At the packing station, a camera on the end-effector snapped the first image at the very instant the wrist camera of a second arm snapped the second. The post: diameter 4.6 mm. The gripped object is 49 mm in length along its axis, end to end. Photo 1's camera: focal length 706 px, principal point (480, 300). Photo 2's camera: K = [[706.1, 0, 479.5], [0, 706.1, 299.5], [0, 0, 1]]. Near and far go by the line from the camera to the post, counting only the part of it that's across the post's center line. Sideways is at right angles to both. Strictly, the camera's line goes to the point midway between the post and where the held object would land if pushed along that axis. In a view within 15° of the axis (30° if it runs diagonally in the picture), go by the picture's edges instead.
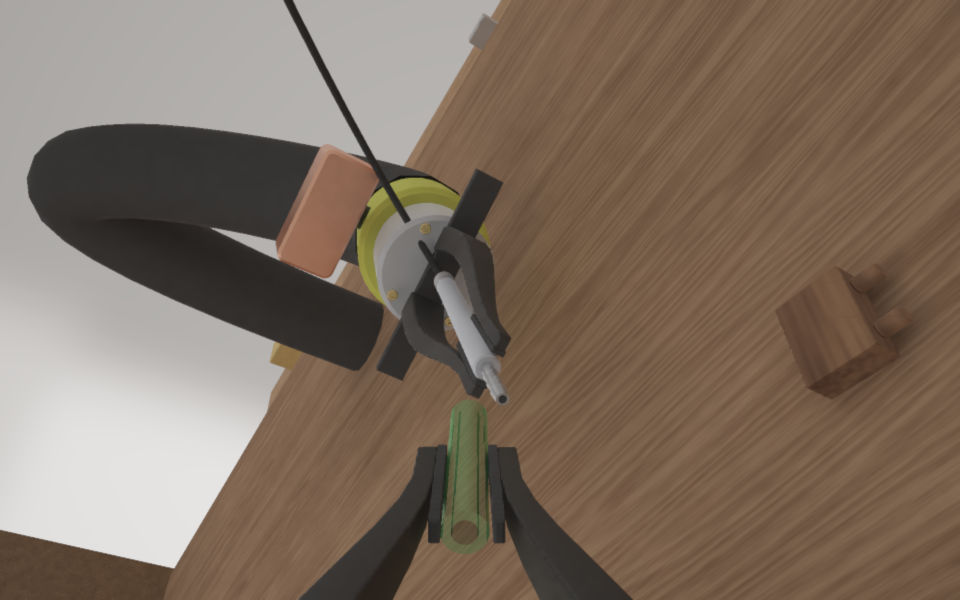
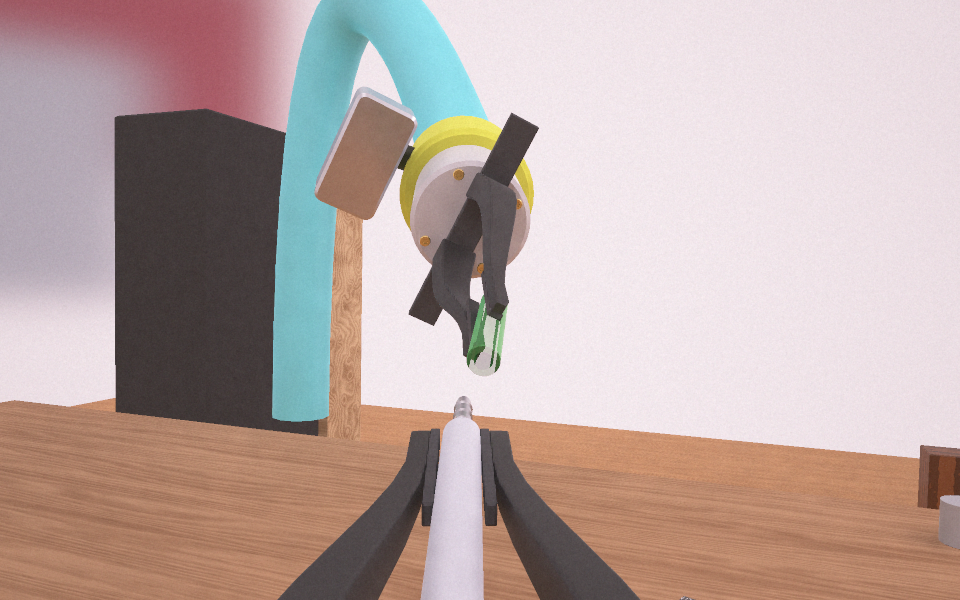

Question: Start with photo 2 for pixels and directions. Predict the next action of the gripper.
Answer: Swing the gripped object's tail end 5° left and 8° farther from the camera, pivoting on its leading end. Move the gripped object 4.9 mm left and 8.7 mm farther from the camera. Then push it straight on.
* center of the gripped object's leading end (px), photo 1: (469, 415)
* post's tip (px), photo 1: (502, 399)
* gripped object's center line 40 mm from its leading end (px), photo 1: (465, 505)
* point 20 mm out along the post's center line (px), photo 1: (519, 433)
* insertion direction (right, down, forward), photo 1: [-0.17, -0.26, 0.95]
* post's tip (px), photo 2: (463, 402)
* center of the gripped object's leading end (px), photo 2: (483, 361)
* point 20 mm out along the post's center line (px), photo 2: (464, 380)
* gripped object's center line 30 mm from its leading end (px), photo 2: (490, 322)
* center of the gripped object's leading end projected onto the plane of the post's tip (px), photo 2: (483, 369)
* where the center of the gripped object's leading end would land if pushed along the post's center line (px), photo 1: (464, 402)
